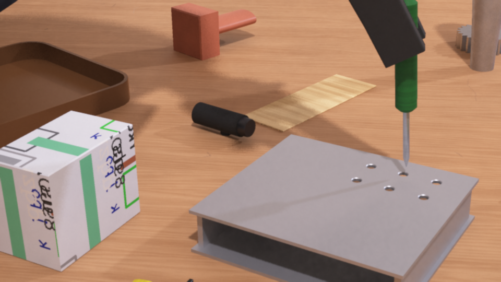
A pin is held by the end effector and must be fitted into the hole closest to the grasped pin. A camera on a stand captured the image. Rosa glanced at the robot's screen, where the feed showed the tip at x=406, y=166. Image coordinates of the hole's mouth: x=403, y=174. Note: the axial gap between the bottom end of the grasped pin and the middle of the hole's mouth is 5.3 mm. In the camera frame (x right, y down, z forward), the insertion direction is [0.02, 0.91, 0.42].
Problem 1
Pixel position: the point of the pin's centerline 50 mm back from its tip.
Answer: x=406, y=73
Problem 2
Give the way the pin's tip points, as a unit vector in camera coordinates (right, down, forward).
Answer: [0.08, 0.91, 0.41]
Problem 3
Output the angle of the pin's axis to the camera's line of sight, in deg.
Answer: 63°
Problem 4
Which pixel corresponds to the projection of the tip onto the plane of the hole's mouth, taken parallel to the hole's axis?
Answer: x=405, y=175
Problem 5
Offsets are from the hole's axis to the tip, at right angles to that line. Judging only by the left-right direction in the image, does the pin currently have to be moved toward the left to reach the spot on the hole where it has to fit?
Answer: Yes
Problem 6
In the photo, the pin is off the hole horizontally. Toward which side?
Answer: The right side
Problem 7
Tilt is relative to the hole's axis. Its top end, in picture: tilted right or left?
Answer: left
